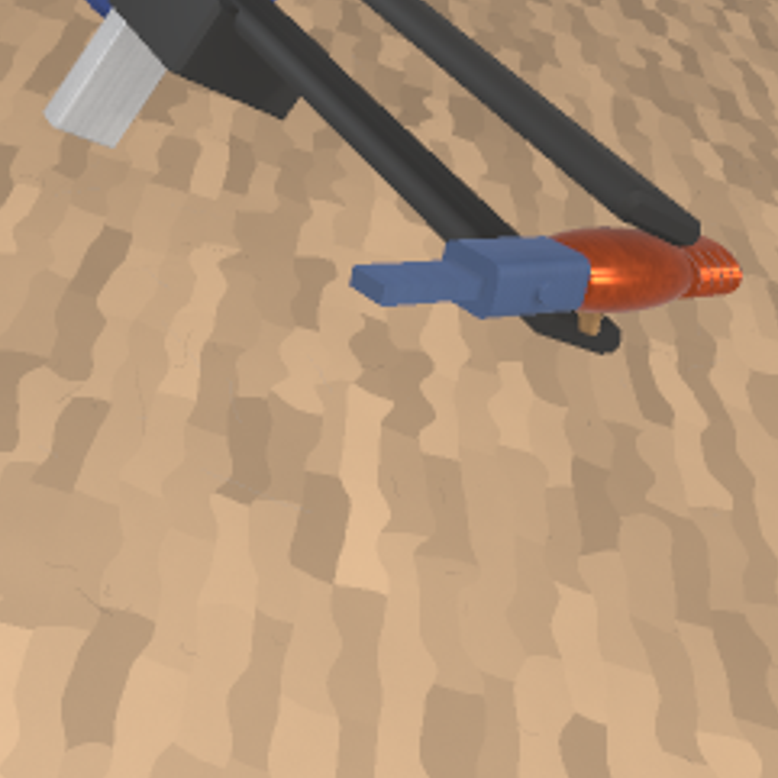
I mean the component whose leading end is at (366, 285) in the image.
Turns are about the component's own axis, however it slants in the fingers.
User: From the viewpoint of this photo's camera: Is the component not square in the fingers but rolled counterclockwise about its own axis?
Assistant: Yes
